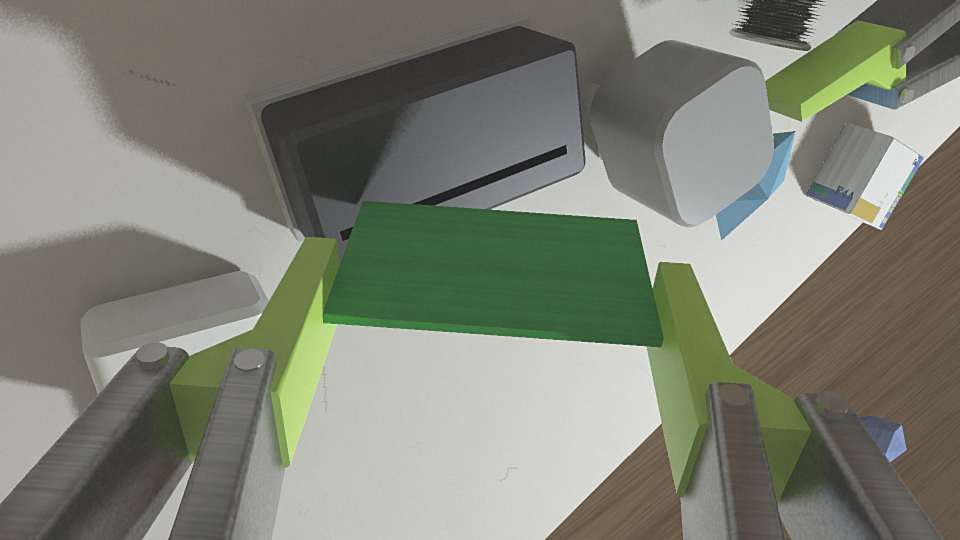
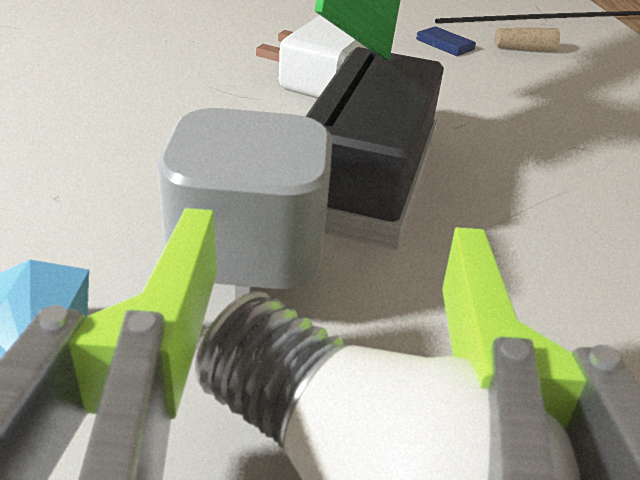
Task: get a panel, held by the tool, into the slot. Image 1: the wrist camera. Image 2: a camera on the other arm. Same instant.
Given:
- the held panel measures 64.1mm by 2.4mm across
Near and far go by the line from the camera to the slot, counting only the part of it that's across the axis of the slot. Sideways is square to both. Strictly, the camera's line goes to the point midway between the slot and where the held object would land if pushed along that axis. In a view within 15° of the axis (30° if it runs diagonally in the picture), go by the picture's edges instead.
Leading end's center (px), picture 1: (499, 214)
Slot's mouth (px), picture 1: (460, 190)
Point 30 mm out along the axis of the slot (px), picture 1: (520, 236)
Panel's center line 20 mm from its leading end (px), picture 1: (496, 263)
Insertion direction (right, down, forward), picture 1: [-0.47, -0.42, 0.78]
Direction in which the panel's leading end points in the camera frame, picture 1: [0.05, -0.59, 0.81]
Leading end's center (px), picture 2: (356, 39)
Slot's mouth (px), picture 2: (353, 85)
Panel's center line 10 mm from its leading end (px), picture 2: (362, 8)
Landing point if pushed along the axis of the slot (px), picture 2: (351, 87)
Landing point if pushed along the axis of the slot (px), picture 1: (465, 189)
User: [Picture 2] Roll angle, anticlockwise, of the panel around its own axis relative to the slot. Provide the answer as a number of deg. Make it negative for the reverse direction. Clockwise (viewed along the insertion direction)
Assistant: -11
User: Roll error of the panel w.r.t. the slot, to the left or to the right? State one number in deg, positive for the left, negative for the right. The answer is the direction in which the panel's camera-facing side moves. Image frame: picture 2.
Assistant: 11
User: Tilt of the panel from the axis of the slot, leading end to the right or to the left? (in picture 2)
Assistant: Left
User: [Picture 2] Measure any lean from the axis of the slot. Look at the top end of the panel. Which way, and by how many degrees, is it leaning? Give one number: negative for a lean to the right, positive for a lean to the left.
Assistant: -4°
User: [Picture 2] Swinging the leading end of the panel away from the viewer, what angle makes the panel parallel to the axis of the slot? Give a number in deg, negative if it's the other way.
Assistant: 31
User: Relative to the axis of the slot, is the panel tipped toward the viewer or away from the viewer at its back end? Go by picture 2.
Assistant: Away
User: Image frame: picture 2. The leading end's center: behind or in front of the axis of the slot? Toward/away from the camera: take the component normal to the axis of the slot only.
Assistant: In front
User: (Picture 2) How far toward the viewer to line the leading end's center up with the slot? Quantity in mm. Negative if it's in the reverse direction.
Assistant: -1.5
